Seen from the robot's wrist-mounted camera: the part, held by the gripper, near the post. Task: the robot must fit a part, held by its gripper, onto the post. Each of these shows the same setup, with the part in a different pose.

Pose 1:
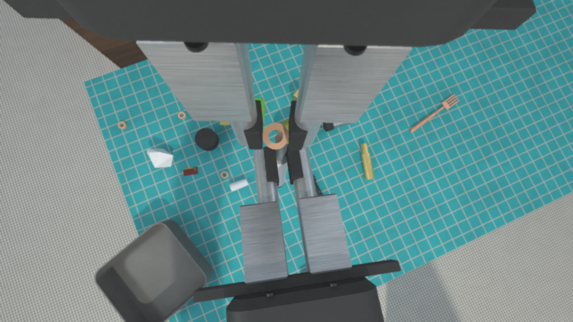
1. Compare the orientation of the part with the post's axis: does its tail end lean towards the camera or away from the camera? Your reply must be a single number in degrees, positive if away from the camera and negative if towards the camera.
-17

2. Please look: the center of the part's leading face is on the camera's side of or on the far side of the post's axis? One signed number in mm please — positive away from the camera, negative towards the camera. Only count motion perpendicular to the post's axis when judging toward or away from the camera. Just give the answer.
0
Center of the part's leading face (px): [275, 136]
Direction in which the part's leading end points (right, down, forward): [-0.02, -0.01, 1.00]

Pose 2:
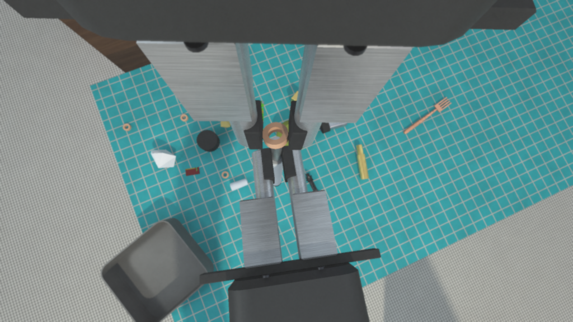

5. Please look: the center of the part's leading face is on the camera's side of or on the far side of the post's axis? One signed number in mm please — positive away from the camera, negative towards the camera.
-6
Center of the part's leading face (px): [276, 137]
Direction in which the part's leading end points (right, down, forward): [0.09, 0.41, 0.91]

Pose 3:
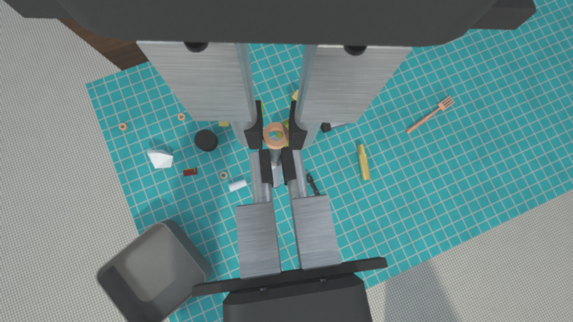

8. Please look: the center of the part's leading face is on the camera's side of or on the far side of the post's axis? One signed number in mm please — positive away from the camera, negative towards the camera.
-1
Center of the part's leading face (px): [275, 137]
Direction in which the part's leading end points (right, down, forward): [-0.14, 0.26, 0.96]

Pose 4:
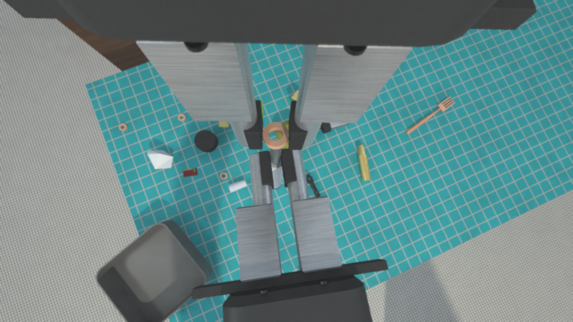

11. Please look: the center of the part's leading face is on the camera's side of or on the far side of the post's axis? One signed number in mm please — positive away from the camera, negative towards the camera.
0
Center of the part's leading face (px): [275, 137]
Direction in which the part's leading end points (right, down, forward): [-0.03, 0.28, 0.96]

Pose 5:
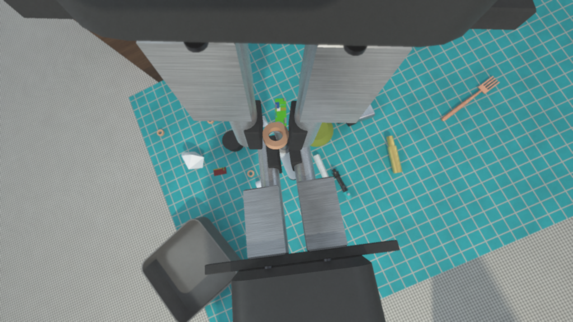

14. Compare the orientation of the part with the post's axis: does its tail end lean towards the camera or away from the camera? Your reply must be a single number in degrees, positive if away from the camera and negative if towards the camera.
-3

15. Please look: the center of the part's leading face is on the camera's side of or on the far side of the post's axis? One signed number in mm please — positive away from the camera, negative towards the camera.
-12
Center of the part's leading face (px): [275, 137]
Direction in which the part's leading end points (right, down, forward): [-0.03, 0.28, 0.96]
